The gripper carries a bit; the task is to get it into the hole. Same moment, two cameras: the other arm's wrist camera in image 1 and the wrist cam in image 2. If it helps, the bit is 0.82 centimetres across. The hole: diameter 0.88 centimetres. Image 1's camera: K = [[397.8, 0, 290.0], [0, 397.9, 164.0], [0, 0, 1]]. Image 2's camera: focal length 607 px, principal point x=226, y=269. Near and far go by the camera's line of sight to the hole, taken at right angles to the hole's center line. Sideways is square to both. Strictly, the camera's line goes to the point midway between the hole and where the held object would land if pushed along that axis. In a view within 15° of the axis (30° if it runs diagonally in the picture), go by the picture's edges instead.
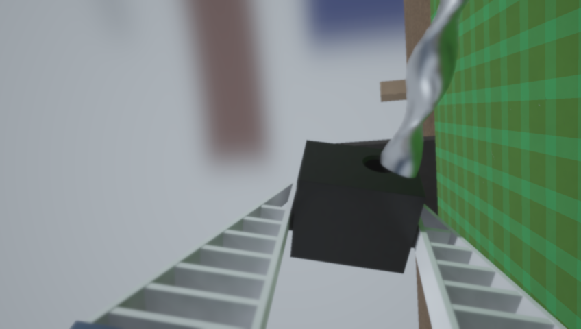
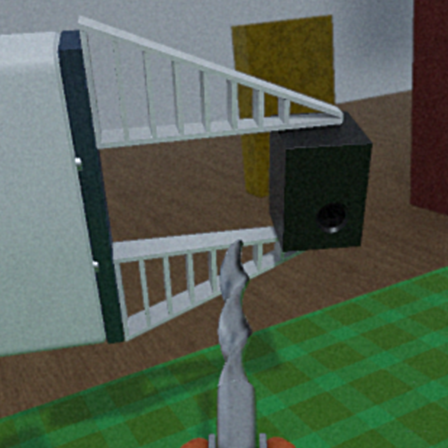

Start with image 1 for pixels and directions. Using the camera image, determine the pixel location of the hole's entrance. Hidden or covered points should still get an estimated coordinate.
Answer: x=379, y=163
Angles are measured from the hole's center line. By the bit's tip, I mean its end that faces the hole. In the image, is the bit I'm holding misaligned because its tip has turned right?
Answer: No
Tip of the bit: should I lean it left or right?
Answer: Right.
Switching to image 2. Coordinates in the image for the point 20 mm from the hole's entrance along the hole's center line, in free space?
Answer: x=349, y=250
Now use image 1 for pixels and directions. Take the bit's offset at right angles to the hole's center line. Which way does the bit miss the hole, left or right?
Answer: right
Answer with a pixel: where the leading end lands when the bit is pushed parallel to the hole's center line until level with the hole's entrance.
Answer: x=382, y=230
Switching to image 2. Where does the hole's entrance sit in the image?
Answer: x=332, y=217
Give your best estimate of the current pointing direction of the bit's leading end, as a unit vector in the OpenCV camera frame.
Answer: [0.00, -0.59, 0.81]
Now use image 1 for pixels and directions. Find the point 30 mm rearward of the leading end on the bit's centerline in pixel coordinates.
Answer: x=444, y=27
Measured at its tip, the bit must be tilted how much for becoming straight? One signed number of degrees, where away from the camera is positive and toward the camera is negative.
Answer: -5°
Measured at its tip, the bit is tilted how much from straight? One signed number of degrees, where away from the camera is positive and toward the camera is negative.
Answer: +5°
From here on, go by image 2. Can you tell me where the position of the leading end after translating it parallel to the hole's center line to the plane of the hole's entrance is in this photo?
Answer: x=228, y=221
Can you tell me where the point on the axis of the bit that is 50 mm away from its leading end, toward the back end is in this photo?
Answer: x=236, y=381
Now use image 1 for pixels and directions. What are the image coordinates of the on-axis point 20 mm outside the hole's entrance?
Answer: x=392, y=102
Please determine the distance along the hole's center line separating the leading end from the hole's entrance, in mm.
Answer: 17 mm
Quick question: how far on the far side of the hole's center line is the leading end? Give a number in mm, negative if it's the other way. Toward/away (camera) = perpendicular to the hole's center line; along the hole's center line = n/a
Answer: -32
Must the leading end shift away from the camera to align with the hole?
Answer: Yes
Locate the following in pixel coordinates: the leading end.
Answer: x=397, y=168
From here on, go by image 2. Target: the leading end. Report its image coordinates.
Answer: x=234, y=250
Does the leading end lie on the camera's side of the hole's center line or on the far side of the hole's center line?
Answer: Camera's side
